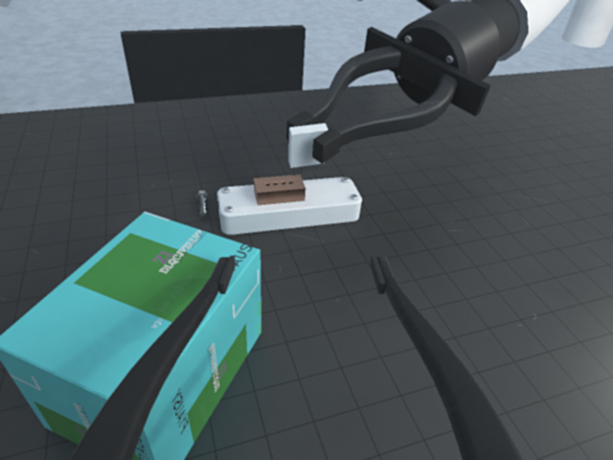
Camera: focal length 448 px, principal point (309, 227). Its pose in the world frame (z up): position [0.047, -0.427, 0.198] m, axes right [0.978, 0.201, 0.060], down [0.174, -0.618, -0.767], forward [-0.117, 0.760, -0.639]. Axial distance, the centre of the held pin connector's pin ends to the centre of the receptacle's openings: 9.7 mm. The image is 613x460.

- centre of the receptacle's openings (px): (279, 183)

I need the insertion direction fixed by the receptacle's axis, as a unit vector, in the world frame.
[0.00, 0.00, -1.00]

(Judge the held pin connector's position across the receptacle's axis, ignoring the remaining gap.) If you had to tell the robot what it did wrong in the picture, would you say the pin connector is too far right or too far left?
I'd say it's too far right.

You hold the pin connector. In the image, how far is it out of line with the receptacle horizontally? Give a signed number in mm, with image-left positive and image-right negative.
-16.7 mm
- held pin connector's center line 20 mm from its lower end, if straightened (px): (308, 145)

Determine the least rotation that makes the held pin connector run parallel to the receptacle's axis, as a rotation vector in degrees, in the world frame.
[-11, -1, 0]

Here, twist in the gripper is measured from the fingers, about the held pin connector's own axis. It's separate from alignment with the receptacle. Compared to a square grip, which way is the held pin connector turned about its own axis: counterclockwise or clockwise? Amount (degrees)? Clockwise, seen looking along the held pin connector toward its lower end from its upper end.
31.4° clockwise
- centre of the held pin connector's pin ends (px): (306, 173)

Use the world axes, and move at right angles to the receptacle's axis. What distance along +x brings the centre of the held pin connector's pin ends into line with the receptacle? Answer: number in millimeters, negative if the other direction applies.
-16.7
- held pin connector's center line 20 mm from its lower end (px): (307, 148)
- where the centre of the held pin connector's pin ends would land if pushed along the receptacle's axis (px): (305, 185)

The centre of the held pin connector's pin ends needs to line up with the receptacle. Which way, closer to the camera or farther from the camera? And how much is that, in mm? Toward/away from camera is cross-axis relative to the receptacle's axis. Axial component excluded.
1.5 mm farther

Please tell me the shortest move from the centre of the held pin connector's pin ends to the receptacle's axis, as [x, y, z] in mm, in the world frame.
[-16.7, -2.0, 0.0]

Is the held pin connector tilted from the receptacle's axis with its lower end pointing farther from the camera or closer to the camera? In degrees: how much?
11.1° farther
